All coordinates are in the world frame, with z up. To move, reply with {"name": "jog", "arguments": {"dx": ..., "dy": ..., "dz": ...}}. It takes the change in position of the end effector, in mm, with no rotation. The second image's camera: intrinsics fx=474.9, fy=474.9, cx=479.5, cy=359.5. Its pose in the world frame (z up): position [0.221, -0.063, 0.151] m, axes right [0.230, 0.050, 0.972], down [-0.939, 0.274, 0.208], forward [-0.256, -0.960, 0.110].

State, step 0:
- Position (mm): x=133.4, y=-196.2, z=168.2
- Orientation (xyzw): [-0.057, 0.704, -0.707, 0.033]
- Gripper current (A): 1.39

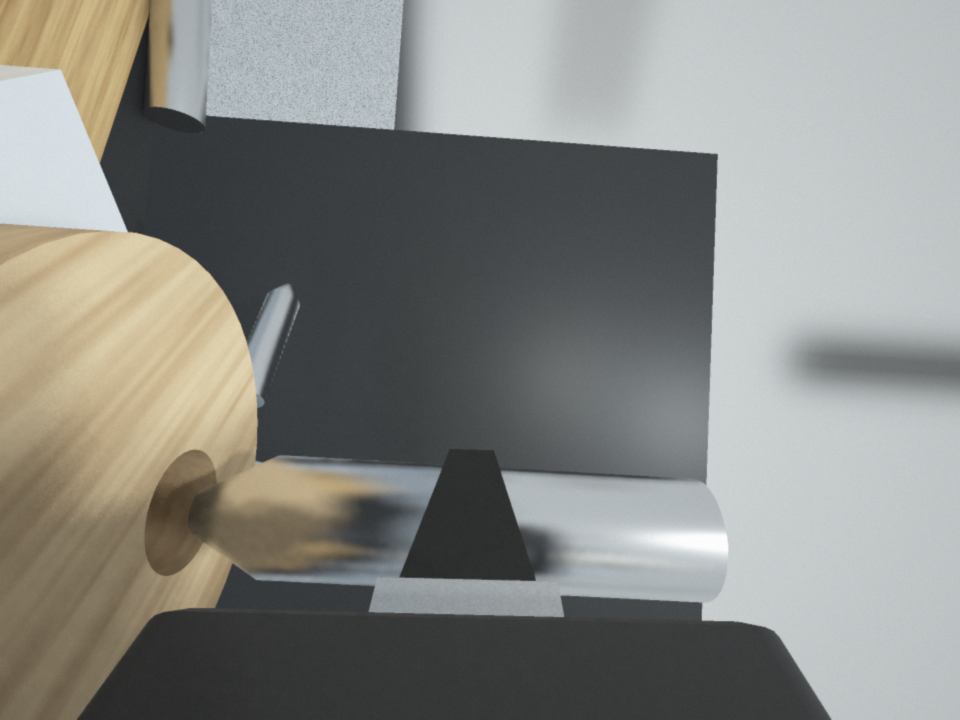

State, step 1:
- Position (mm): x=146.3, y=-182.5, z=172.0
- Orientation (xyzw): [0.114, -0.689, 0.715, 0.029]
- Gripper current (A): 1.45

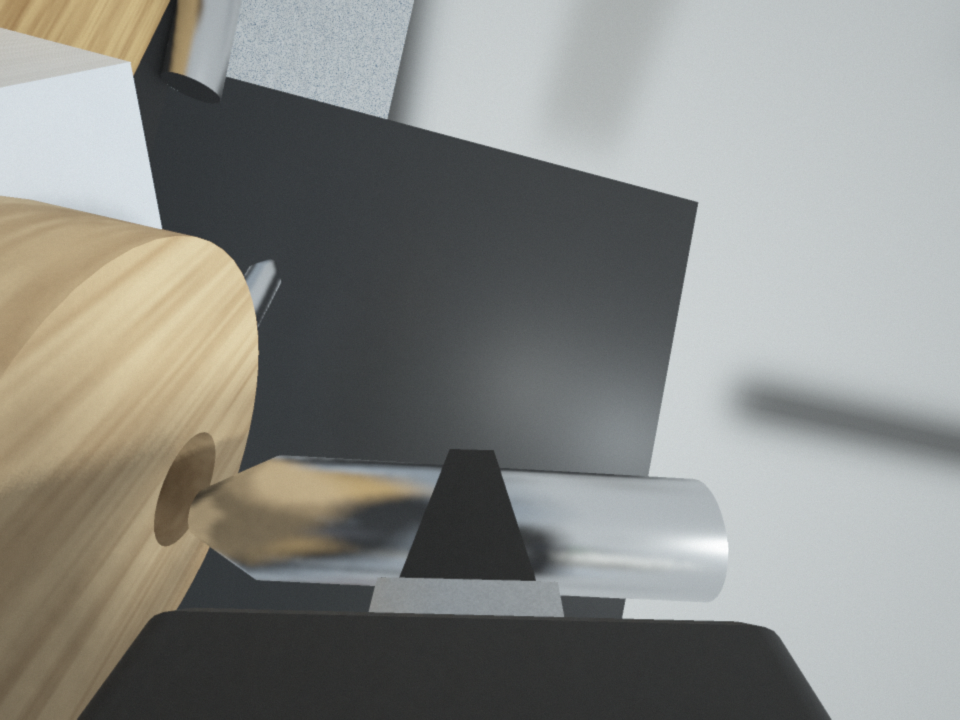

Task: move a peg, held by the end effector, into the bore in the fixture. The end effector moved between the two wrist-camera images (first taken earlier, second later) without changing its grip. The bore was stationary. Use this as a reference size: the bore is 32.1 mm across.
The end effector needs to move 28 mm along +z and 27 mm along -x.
{"name": "jog", "arguments": {"dx": -27.0, "dy": 0.0, "dz": 28.0}}
